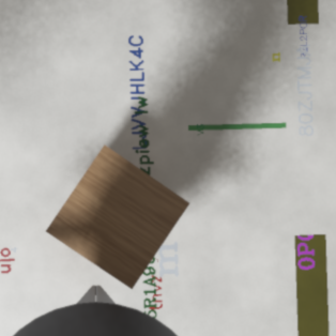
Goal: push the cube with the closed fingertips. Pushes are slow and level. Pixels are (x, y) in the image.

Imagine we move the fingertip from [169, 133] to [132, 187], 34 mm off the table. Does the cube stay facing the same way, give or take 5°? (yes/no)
yes
